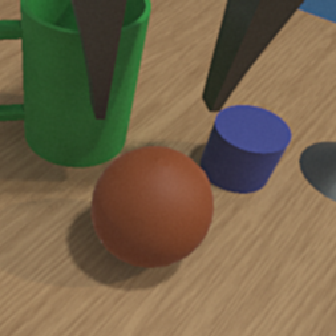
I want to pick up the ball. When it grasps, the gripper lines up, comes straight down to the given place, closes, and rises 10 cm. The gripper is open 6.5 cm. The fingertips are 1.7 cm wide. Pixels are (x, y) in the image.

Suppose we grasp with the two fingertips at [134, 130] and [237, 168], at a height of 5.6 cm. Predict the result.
It slips out as the fingers close.
